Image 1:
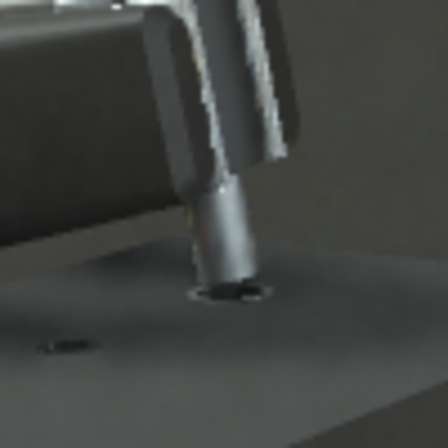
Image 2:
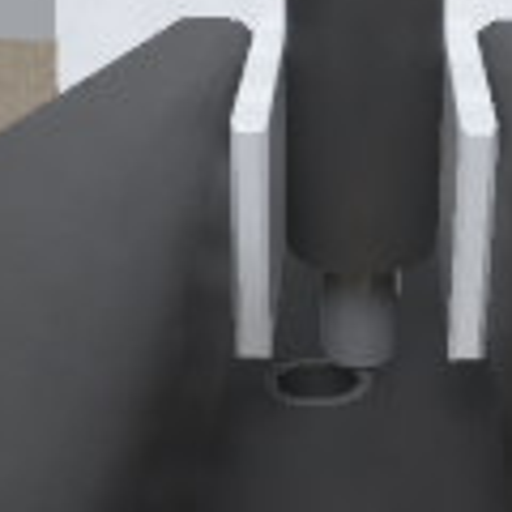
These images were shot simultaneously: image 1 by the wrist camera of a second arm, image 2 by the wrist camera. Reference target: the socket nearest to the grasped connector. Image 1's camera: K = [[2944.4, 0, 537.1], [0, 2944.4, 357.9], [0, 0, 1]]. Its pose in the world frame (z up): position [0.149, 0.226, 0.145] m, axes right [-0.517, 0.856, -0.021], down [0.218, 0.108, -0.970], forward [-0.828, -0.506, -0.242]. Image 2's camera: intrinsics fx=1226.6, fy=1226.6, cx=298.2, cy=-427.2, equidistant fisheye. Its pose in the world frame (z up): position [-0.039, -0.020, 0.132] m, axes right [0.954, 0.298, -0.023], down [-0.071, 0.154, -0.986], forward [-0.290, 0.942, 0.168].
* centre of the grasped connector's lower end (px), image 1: (231, 284)
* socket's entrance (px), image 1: (230, 293)
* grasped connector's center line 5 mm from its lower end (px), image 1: (221, 231)
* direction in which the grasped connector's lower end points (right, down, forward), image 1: [0.17, 0.96, 0.22]
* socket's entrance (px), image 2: (318, 381)
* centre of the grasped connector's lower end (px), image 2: (359, 356)
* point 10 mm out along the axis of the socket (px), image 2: (315, 266)
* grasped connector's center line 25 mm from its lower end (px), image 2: (364, 66)
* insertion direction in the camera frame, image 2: [0.02, 0.99, -0.17]
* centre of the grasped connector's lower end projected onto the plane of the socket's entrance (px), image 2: (359, 372)
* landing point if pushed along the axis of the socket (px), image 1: (232, 301)
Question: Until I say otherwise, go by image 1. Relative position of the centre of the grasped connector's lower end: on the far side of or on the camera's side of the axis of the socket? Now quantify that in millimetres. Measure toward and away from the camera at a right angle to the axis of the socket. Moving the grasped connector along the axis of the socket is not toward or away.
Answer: camera's side, 3.4 mm
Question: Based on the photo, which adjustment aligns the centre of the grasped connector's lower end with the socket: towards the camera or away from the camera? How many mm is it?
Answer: away, 3.4 mm
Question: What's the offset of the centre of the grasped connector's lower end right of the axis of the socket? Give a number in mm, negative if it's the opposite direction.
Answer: 0.2
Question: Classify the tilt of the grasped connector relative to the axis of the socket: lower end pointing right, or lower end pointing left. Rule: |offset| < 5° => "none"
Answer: right
